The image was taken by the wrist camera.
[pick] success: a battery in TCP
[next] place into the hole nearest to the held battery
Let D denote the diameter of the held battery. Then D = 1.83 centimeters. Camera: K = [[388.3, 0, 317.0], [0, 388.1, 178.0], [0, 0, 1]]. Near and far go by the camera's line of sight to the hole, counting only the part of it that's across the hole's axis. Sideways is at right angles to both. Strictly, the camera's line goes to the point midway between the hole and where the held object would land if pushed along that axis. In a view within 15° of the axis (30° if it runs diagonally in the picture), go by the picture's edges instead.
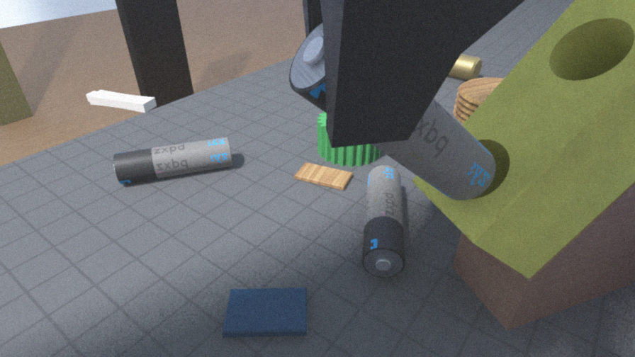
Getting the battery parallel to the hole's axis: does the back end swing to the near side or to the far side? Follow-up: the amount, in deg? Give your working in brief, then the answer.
If it were straight, the battery would be seen about 38° from end-on
It's seen about 36° from end-on
Its back end leans 38 - 36 = 2° to the near side, so its leading end points to the far side
Final answer: 2° to the far side
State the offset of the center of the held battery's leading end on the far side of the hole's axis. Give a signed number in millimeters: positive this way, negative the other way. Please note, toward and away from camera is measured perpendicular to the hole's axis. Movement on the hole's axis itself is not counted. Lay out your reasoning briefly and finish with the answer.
Leading end at (466, 172), hole at (476, 168)
Gap along the axis ≈ 0.9 mm
Pushed straight in, it lands at (467, 174)
Its miss has a component of 2.0 px to the far side
Scale that way ≈ 2.69 px/mm
Offset = 2.0 / 2.69 = 0.7 mm
Final answer: 0.7
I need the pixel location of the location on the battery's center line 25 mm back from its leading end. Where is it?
(422, 137)
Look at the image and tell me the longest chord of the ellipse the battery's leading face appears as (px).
62
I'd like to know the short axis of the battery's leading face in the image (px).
50
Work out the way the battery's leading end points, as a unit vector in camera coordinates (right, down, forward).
[0.70, 0.37, 0.61]
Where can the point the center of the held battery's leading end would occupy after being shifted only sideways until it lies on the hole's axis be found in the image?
(474, 167)
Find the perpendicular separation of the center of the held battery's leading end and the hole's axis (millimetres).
3.0
